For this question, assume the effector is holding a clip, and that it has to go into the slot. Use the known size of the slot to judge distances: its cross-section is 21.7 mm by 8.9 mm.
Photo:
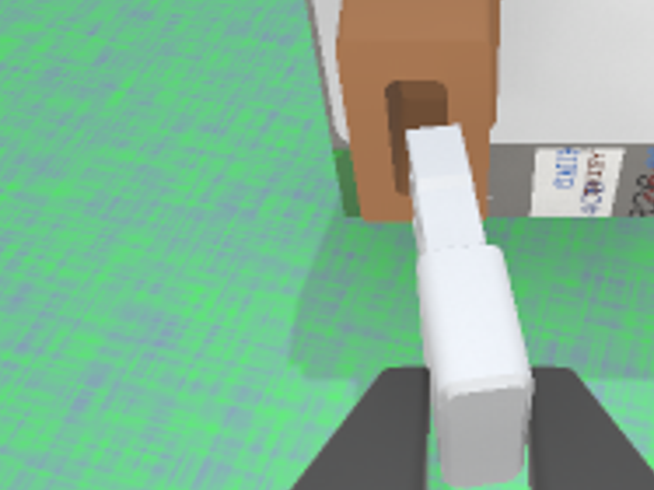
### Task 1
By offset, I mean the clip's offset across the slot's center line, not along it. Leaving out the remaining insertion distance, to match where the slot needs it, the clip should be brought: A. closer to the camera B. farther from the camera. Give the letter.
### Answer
B
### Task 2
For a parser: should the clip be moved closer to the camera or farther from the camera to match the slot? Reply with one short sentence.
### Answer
It should be moved farther from the camera.
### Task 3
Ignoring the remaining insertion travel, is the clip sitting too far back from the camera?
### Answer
No.
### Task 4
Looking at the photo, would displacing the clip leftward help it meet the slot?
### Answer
Yes
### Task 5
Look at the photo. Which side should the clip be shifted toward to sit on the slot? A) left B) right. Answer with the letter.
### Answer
A
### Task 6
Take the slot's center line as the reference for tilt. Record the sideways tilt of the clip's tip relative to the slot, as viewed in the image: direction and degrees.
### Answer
Left, 9°
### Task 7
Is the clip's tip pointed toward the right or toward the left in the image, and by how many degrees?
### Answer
Toward the left, 9°
